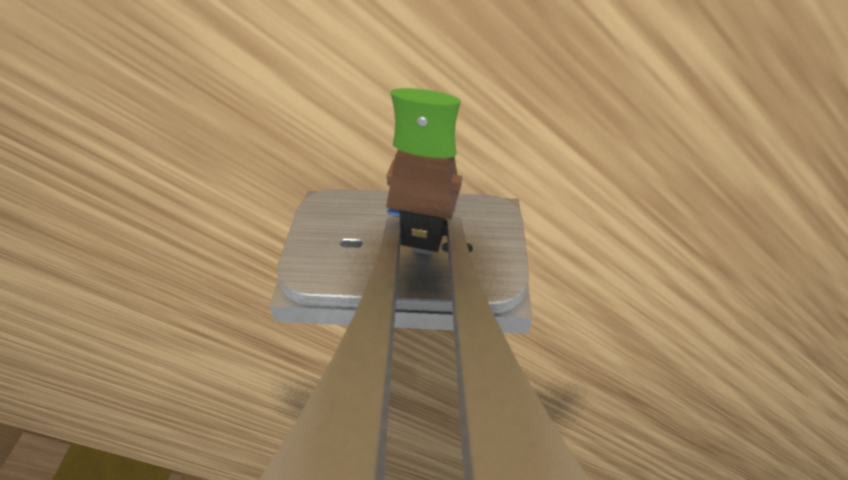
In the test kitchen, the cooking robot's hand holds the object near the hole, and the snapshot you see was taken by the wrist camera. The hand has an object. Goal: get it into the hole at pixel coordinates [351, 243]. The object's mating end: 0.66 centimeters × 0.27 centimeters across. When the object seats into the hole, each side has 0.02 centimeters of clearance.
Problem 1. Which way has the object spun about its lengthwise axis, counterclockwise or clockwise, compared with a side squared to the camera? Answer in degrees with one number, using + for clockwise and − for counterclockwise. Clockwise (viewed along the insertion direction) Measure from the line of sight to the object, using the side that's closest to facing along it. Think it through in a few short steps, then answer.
Across its leading end, its midline runs from (412, 247) to (433, 252)
Square to the camera, that would run from (411, 249) to (433, 250)
So it's rolled about 13° clockwise
Answer: +13

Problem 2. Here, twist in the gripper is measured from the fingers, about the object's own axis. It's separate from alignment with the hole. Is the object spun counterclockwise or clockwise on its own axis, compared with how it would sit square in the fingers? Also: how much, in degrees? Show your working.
Across its leading end, its midline runs from (412, 247) to (433, 252)
Square in the fingers, that would run from (411, 249) to (433, 250)
So it's rolled about 14° clockwise
Answer: 14 degrees clockwise

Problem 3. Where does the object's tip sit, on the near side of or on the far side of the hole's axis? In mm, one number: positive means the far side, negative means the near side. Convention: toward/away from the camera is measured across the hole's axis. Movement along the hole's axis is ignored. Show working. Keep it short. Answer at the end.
Leading end at (422, 249), hole at (351, 243)
Gap along the axis ≈ 1.0 mm
Pushed straight in, it lands at (422, 252)
Its miss has a component of 14.7 px to the near side
Scale that way ≈ 2.41 px/mm
Offset = 14.7 / 2.41 = 6.1 mm
Answer: -6.1

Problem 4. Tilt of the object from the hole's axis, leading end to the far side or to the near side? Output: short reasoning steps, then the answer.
If it were straight, the object would be seen about 42° from end-on
It's seen about 40° from end-on
Its tail end leans 42 - 40 = 2° to the near side, so its leading end points to the far side
Answer: far side

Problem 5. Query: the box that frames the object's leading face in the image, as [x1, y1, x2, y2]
[411, 245, 433, 254]

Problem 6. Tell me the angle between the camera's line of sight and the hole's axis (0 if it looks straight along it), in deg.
44

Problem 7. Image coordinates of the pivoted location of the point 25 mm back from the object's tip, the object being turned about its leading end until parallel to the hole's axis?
(422, 186)

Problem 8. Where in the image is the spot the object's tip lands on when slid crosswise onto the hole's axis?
(351, 240)
